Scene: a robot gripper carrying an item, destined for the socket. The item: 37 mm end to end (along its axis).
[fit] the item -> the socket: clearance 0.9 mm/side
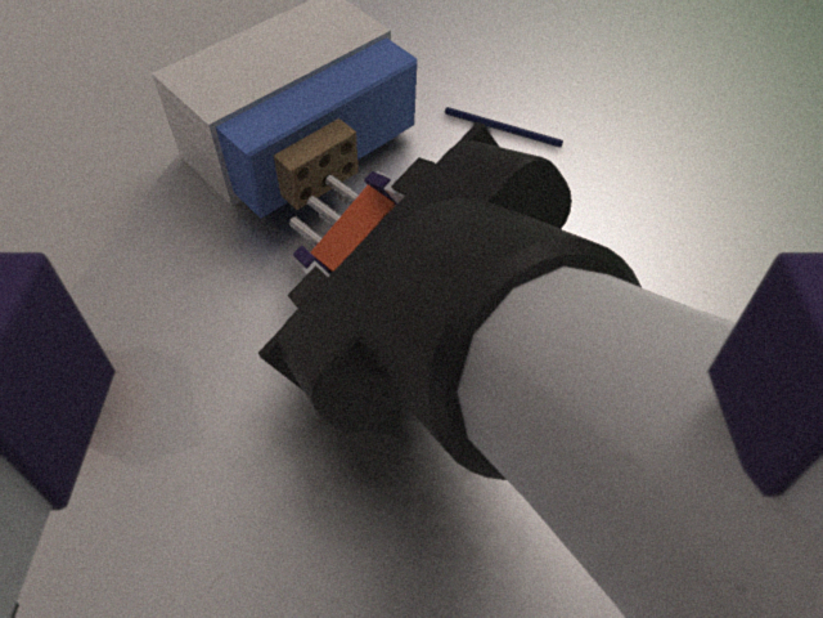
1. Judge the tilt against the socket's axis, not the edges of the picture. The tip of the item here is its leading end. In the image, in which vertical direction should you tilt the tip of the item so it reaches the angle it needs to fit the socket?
Up

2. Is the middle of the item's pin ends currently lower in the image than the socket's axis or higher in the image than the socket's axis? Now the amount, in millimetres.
Lower, 14.6 mm

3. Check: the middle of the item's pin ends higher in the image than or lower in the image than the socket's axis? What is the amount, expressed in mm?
Lower, 14.6 mm

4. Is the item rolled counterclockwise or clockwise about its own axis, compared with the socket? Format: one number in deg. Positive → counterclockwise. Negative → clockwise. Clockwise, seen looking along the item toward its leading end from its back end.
23

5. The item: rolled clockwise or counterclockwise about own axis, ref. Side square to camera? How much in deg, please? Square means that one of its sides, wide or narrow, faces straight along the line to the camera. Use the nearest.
Clockwise, 7 degrees

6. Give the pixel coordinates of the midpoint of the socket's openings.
[327, 171]

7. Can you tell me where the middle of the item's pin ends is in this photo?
[317, 206]

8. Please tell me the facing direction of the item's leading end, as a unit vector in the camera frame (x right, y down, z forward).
[-0.73, -0.56, 0.40]

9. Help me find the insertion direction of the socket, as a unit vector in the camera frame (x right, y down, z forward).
[-0.68, -0.62, 0.39]

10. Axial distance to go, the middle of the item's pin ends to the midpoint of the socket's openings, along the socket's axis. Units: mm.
8.1 mm

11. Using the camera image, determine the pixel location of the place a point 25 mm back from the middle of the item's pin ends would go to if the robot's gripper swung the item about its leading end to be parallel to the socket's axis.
[353, 239]

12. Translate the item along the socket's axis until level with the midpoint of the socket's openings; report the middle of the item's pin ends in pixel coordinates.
[305, 196]
